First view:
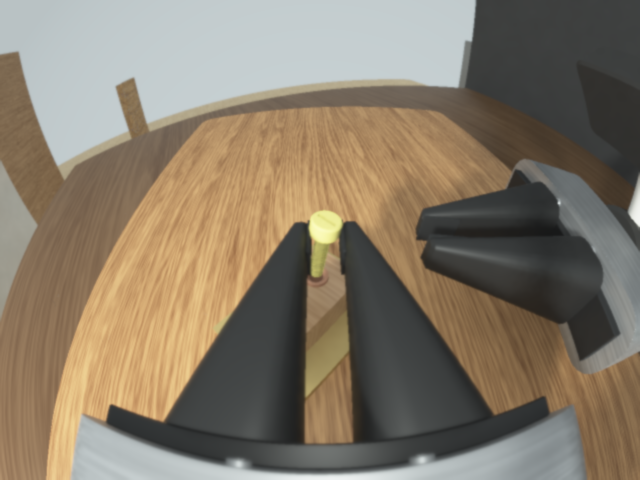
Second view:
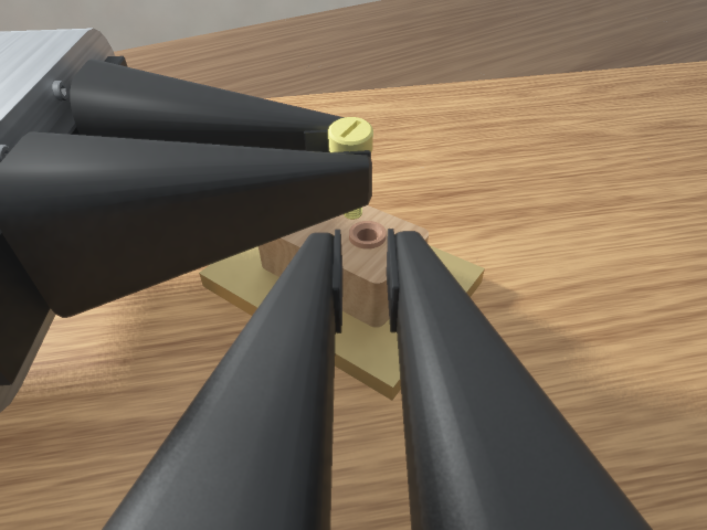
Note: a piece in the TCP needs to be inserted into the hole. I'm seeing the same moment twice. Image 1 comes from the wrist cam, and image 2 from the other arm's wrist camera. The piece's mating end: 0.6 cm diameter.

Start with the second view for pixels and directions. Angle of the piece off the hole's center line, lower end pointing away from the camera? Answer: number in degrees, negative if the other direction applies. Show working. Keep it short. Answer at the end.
If it were straight, the piece would be seen about 54° from end-on
It's seen about 44° from end-on
Its back end leans 54 - 44 = 10° closer to the camera, so its lower end points farther from the camera
=> +10
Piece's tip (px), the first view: (316,272)
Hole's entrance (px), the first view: (316,274)
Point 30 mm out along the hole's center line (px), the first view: (313,227)
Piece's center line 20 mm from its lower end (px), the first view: (322,240)
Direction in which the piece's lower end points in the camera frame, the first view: [-0.14, 0.69, 0.71]
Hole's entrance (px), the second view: (367,232)
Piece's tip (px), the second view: (352,213)
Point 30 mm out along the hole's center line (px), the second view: (367,145)
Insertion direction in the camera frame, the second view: [0.02, 0.73, 0.68]
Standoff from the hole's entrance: 7.9 mm
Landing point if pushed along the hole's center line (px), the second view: (353,233)
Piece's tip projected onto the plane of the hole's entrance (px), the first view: (316,282)
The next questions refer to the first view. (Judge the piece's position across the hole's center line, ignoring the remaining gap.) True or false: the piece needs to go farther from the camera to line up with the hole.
True
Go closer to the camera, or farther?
Farther.
